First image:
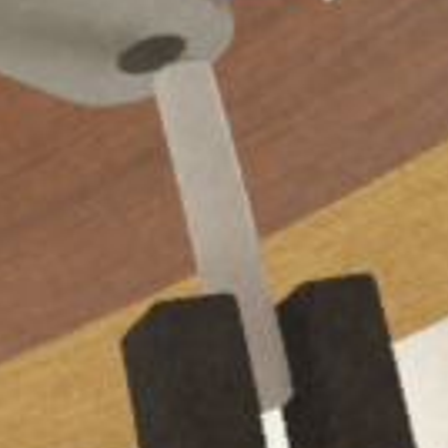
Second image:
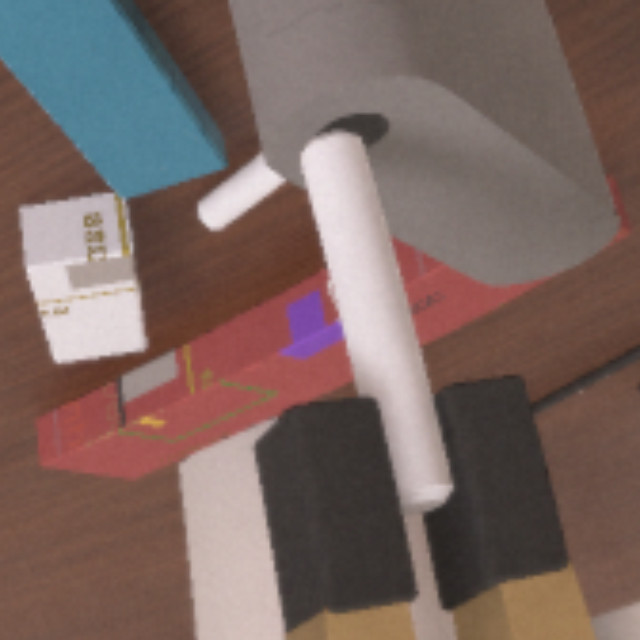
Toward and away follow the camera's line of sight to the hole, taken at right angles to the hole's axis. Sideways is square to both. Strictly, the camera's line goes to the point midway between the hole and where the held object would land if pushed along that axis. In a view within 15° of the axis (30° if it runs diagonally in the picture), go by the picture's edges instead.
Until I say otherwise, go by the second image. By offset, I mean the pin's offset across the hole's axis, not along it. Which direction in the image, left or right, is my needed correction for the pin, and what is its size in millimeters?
Right, 2.3 mm

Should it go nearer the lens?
No

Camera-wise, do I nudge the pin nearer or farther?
farther

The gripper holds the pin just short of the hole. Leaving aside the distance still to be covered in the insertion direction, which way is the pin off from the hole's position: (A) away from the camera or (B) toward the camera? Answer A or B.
B

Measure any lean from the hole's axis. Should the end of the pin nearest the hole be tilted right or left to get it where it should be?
right

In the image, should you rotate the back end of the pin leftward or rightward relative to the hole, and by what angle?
Leftward, 2°

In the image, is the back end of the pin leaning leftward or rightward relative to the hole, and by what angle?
Rightward, 2°
